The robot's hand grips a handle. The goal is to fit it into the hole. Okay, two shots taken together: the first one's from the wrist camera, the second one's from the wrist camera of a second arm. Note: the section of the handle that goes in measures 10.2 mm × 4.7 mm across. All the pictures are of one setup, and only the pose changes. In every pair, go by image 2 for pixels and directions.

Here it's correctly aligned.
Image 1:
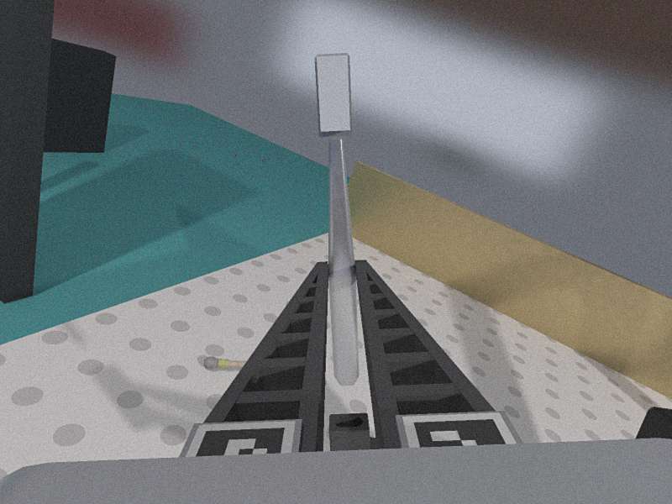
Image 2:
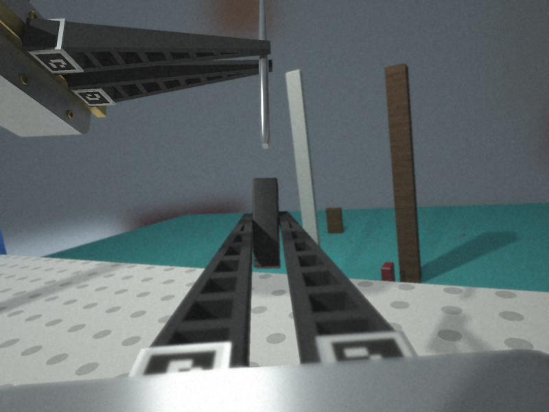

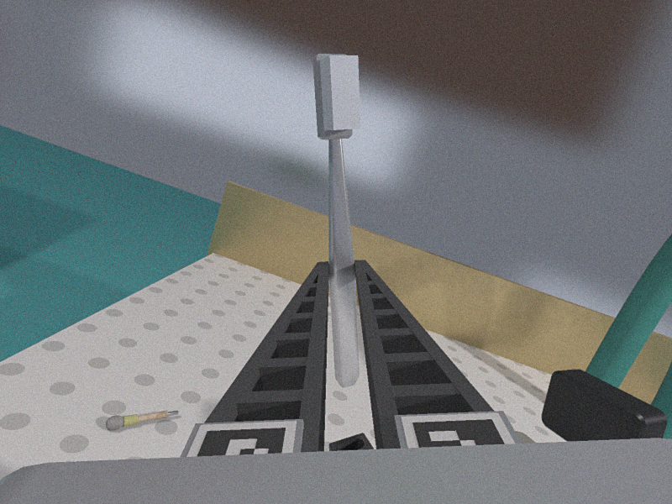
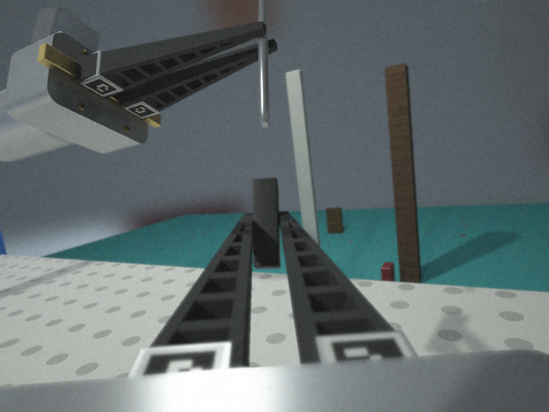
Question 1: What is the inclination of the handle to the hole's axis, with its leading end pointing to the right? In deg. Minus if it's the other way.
0.0
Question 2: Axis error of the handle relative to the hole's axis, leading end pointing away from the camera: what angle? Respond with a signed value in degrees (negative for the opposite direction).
+0.1
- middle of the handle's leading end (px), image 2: (264, 124)
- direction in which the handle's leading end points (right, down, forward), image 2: [0.02, 0.97, -0.23]

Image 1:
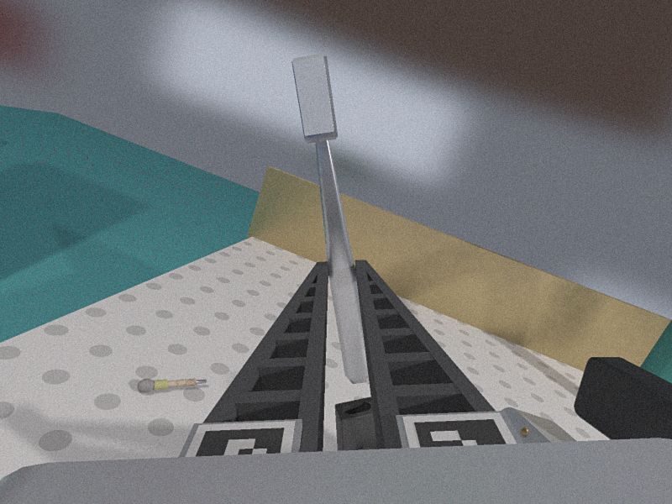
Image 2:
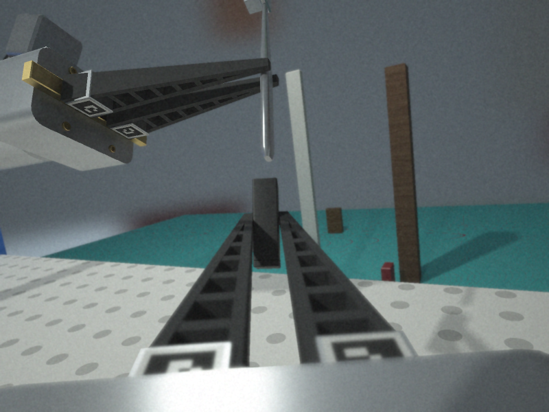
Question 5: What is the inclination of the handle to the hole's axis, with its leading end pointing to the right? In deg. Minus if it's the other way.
-0.1
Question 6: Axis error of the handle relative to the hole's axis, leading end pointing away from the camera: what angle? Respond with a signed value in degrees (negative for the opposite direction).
-5.8
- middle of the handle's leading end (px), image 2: (268, 158)
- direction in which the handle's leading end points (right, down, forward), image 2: [0.02, 0.95, -0.33]

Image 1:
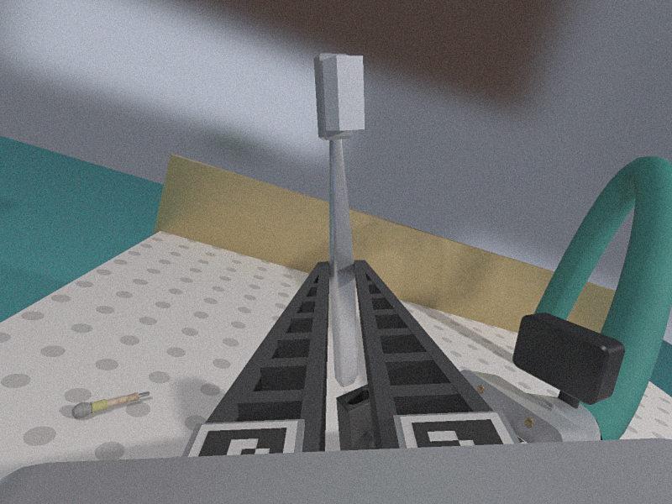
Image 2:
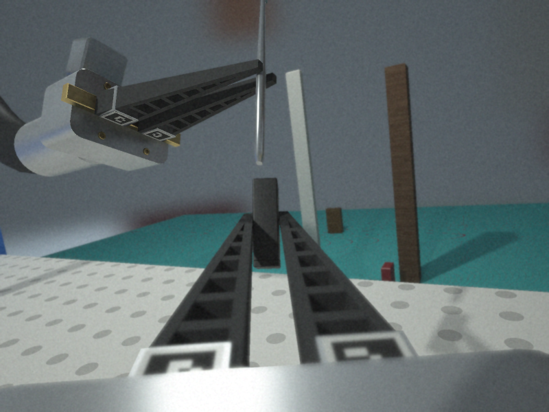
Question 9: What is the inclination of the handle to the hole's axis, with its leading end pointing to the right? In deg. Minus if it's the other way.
-2.1
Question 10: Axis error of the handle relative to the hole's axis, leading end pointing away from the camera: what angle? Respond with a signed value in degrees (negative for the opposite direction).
+2.5
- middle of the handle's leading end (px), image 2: (259, 163)
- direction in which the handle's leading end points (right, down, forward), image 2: [-0.01, 0.98, -0.19]

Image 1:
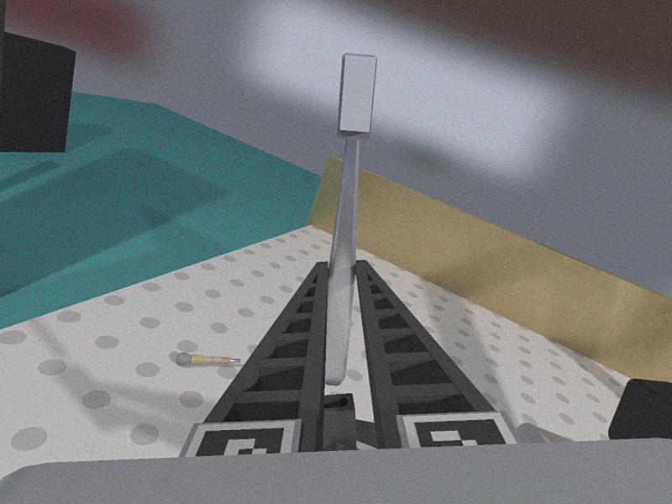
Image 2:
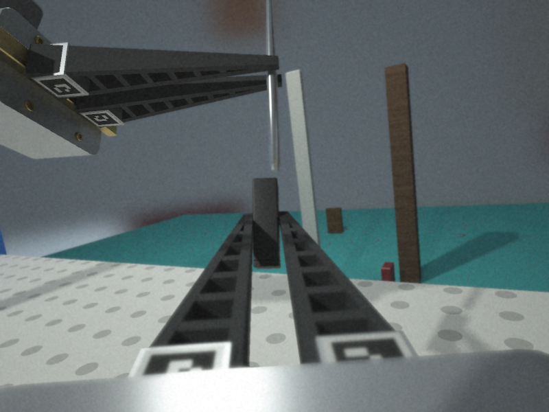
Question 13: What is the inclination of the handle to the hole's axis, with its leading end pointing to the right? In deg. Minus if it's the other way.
+0.6
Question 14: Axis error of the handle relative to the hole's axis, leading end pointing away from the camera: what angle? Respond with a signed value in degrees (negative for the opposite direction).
+6.9
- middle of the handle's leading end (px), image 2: (275, 171)
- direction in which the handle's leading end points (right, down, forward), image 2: [0.03, 0.99, -0.11]

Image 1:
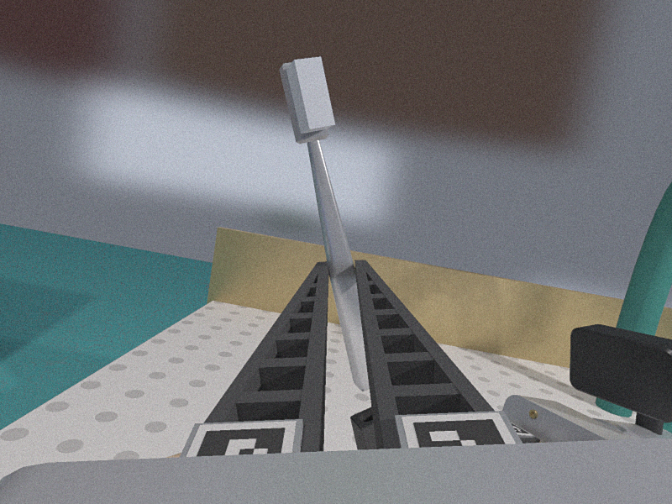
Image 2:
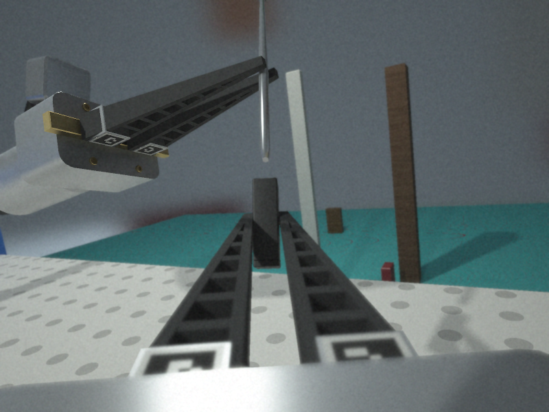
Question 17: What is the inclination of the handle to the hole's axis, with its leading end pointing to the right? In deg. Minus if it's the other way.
+0.1
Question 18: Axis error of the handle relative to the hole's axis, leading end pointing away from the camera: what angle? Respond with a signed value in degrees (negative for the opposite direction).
-0.5
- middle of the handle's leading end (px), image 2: (265, 159)
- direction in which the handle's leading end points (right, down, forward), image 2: [0.03, 0.97, -0.24]
